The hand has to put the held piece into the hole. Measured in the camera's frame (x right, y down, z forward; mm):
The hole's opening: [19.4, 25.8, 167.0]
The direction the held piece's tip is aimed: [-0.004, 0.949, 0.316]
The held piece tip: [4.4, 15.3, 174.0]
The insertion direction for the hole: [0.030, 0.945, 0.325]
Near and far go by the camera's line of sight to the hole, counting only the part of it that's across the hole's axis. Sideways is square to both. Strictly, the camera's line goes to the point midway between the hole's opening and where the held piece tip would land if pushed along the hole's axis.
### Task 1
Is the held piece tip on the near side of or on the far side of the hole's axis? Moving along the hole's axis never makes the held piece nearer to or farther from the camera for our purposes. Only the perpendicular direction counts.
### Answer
Far side
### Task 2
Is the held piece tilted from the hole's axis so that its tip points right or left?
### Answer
Left
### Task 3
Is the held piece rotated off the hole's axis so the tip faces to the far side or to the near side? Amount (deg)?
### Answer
Near side, 1°
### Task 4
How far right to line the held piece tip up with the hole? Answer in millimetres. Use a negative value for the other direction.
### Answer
15.4
